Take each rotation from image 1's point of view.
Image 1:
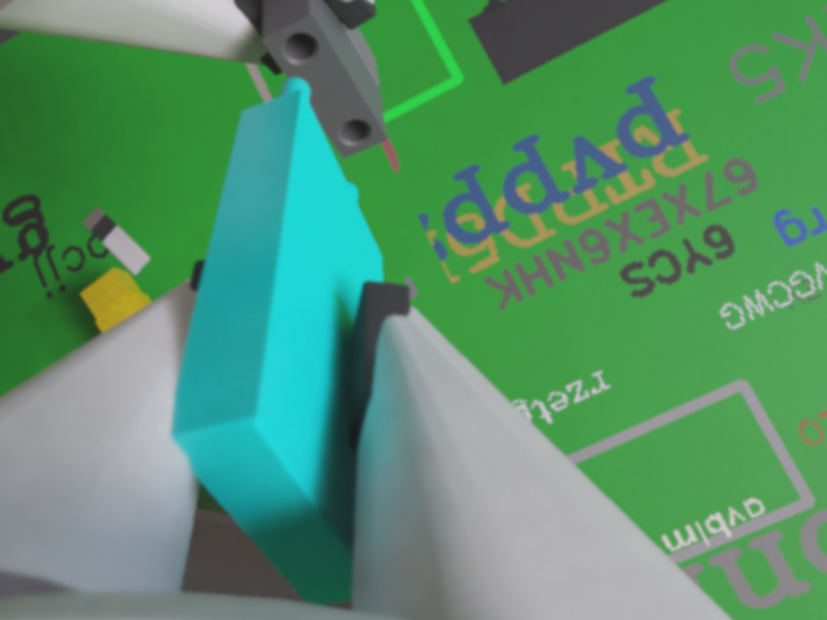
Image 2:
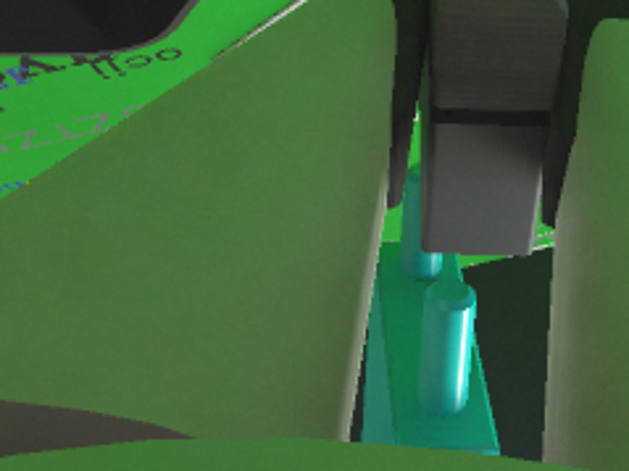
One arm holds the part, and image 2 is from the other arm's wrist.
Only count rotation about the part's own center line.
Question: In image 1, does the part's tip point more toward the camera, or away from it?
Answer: away
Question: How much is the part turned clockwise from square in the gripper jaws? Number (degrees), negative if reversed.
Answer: -29.6
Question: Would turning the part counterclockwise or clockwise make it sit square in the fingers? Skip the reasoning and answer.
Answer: clockwise
